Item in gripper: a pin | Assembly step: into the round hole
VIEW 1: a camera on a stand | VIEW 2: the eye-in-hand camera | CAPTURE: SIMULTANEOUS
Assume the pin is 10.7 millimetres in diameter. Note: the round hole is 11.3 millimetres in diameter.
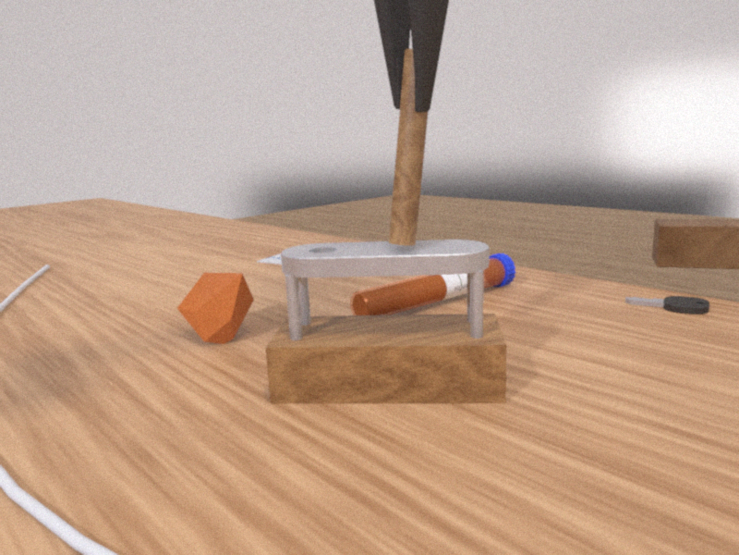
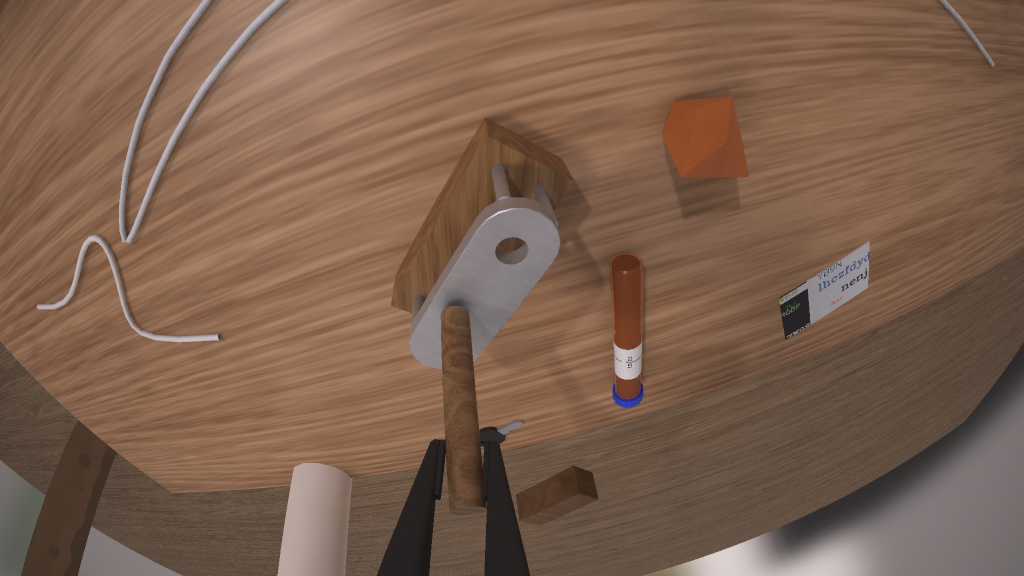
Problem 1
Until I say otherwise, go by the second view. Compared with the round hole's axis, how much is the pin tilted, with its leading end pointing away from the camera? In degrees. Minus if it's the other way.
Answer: -8

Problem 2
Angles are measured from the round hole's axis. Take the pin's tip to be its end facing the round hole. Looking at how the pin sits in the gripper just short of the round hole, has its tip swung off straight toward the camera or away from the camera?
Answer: Its tip has swung 8° toward the camera.
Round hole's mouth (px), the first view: (322,250)
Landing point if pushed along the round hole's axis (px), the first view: (402,250)
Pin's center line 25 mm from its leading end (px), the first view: (407,179)

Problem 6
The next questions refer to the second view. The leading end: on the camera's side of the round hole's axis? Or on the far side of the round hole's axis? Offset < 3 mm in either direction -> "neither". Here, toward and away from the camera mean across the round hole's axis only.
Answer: Far side

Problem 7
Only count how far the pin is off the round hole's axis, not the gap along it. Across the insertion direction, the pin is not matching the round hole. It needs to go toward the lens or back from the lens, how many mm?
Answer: Toward the lens, 24.4 mm.
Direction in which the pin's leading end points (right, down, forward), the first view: [-0.08, 0.98, 0.17]
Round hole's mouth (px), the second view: (511,251)
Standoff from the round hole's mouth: 2.7 mm
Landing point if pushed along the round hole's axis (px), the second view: (455,310)
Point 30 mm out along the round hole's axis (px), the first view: (317,175)
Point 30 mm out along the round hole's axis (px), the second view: (523,311)
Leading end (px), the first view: (402,243)
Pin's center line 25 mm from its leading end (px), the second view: (458,373)

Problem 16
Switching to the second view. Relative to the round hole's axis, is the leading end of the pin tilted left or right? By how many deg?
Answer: 0°
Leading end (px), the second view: (455,315)
